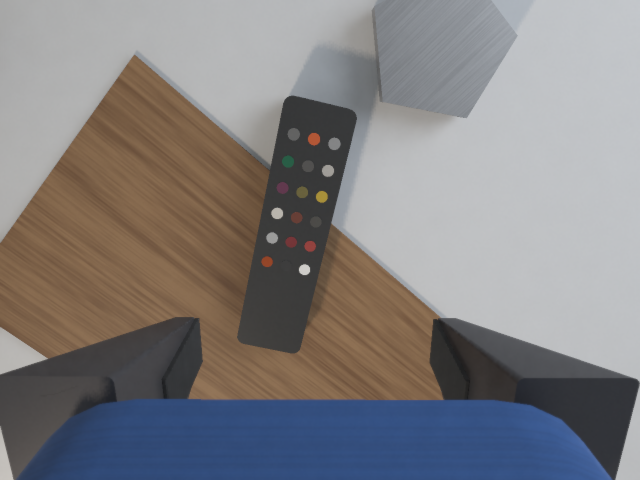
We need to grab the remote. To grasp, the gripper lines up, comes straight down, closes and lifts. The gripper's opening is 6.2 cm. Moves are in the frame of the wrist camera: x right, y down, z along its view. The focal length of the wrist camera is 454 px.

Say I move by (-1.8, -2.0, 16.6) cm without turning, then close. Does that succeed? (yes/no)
yes

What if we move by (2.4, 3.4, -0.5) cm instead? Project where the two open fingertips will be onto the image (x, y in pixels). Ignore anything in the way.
(287, 477) and (526, 478)

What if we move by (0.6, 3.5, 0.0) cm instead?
(223, 469) and (452, 470)

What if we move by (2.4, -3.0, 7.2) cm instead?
(301, 233) and (446, 234)

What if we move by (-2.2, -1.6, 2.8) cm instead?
(156, 273) and (343, 273)
